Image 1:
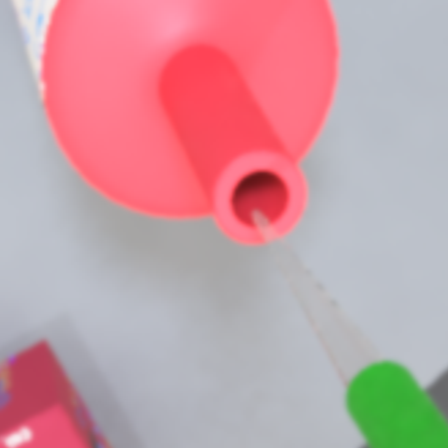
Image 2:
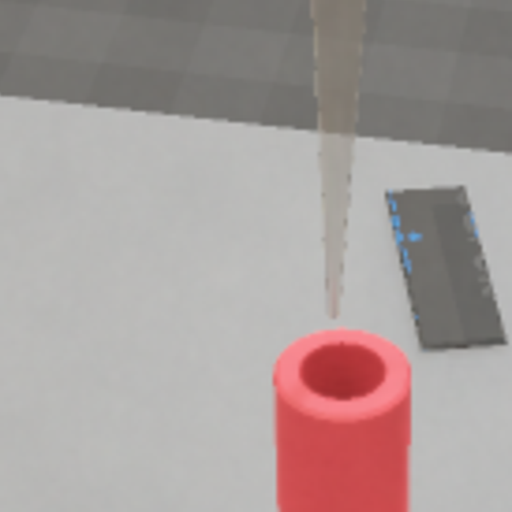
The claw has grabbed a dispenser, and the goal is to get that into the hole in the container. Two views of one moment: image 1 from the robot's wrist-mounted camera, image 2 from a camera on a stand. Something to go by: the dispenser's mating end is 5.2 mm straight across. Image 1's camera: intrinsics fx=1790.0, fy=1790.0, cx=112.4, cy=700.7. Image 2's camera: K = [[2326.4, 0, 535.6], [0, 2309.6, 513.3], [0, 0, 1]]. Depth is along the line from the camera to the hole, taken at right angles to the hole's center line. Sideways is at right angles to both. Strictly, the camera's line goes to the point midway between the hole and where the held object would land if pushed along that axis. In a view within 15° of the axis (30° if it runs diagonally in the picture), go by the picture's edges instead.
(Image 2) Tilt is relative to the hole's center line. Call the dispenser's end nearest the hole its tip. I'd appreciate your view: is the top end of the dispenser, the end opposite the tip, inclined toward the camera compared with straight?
Yes
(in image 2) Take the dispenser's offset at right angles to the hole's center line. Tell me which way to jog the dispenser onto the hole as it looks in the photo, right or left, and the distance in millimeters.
Right, 0.8 millimeters
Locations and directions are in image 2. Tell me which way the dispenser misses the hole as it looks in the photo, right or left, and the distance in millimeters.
Left, 0.8 millimeters
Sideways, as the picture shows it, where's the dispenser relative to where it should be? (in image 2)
Too far left
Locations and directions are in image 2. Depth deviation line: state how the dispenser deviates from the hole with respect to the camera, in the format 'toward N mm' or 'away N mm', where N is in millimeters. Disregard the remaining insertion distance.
away 1.3 mm
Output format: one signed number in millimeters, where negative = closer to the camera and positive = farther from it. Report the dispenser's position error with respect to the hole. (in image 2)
1.3
